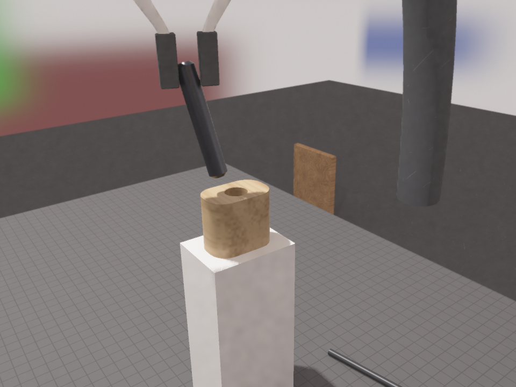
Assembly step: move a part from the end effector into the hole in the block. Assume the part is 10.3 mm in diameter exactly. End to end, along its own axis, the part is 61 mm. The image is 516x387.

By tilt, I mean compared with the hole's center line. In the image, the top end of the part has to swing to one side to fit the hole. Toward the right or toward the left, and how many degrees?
Toward the right, 14°

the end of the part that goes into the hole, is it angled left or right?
right

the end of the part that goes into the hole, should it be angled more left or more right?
left

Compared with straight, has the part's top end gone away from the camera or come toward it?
Away

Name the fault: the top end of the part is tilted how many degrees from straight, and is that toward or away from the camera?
7 degrees away from the camera

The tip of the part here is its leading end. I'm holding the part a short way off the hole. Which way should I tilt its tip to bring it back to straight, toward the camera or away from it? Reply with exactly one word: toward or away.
away

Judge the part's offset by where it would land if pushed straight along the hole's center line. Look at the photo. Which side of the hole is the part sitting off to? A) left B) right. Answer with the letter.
A

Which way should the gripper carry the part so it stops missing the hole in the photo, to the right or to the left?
It should carry it to the right.
